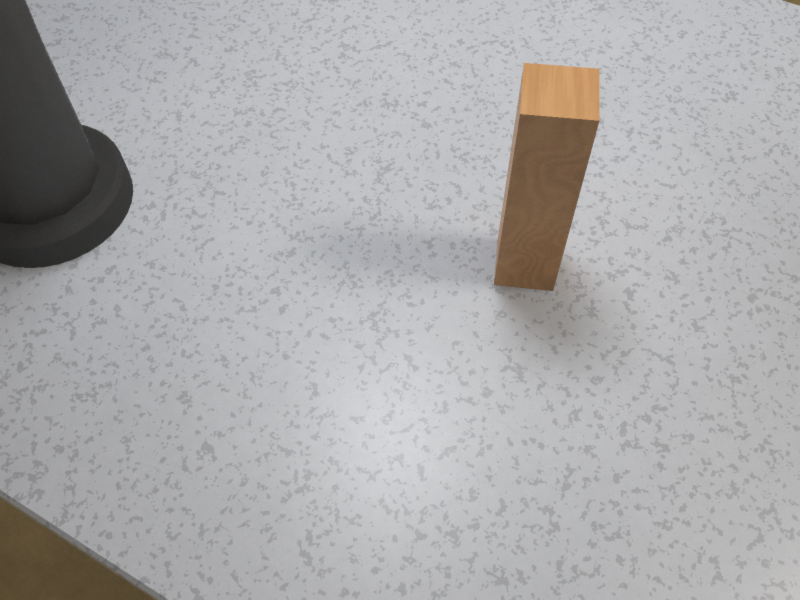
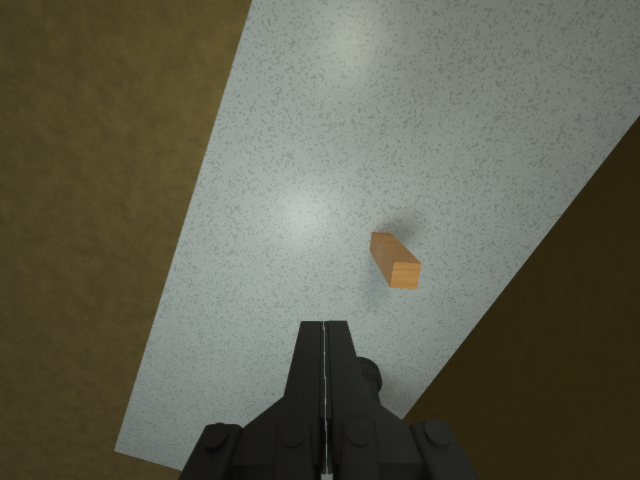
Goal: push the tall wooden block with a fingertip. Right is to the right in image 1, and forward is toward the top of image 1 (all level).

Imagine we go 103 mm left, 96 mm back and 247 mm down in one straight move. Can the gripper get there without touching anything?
No
